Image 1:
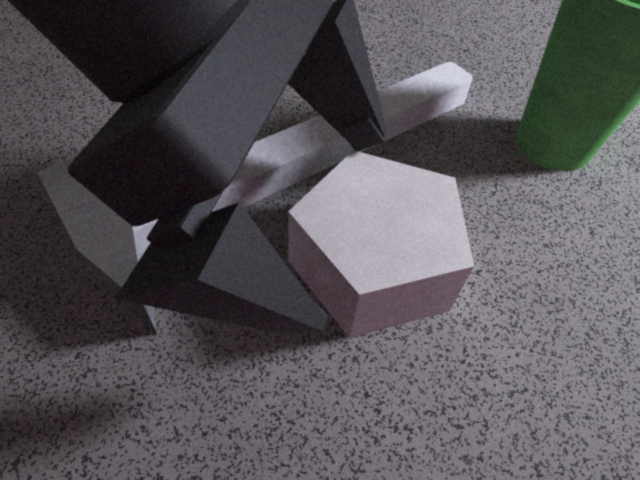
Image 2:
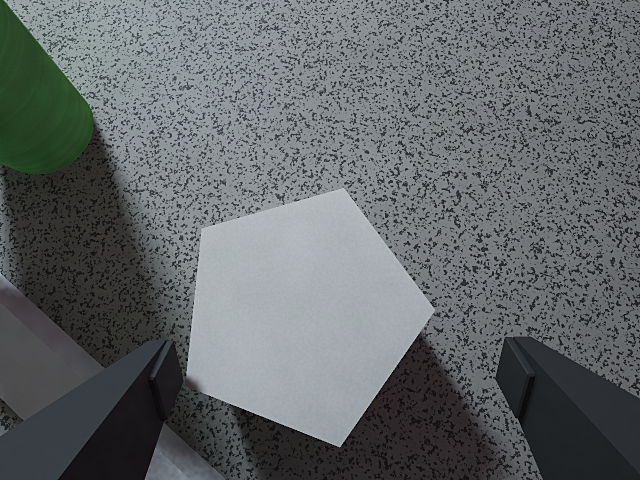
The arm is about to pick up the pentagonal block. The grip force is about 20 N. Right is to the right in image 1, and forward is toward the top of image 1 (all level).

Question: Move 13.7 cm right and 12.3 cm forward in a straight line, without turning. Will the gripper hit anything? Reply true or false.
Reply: true
